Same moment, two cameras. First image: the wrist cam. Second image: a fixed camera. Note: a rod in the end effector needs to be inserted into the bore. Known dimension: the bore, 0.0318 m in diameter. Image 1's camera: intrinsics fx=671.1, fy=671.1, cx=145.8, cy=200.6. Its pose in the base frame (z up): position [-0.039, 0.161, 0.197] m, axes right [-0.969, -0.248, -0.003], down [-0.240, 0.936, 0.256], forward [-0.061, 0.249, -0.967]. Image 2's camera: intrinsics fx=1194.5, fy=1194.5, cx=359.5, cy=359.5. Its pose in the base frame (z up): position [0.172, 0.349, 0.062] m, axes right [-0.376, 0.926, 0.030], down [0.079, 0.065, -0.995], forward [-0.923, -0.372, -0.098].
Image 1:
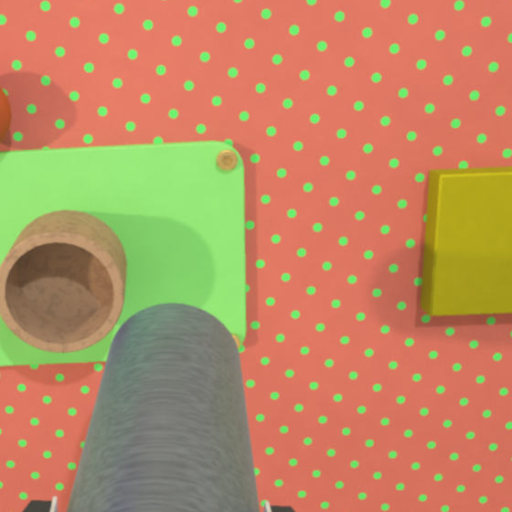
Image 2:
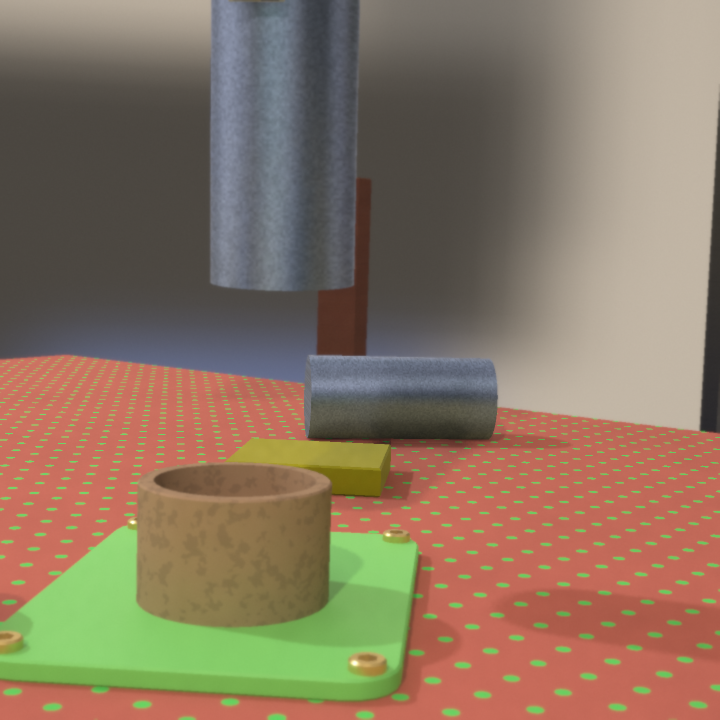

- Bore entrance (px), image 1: x=59, y=294
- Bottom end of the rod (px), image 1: x=173, y=364
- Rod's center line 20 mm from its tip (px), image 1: x=170, y=411
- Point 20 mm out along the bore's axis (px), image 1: x=49, y=324
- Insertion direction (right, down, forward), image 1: [0.00, -0.26, 0.97]
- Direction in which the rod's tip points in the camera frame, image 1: [0.07, -0.26, 0.96]
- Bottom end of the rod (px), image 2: x=282, y=282
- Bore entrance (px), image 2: x=235, y=479
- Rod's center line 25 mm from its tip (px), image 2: x=283, y=167
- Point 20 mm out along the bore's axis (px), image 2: x=237, y=378
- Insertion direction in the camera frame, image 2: [-0.03, 0.99, 0.10]
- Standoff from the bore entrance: 37.7 mm
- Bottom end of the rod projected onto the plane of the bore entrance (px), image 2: x=278, y=452
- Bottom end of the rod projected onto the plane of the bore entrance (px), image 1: x=169, y=300

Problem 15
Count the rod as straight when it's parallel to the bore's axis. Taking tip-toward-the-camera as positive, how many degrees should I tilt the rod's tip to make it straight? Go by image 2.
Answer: 4 degrees

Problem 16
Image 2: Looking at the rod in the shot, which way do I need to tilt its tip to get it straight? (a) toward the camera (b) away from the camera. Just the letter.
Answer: a

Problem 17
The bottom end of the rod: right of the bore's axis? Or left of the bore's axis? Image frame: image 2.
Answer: Right

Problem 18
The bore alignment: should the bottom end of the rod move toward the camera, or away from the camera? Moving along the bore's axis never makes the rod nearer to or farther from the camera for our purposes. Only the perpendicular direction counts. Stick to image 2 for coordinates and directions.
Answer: Toward

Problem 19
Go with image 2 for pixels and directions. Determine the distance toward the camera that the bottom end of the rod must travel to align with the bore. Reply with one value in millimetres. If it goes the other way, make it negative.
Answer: 30.7

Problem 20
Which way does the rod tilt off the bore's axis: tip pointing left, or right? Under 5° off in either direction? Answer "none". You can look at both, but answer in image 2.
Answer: none

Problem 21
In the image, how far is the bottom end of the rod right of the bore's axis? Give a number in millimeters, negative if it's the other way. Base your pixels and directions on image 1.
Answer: 31.9

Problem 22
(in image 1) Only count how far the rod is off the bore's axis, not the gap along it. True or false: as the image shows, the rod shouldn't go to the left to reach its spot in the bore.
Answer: False
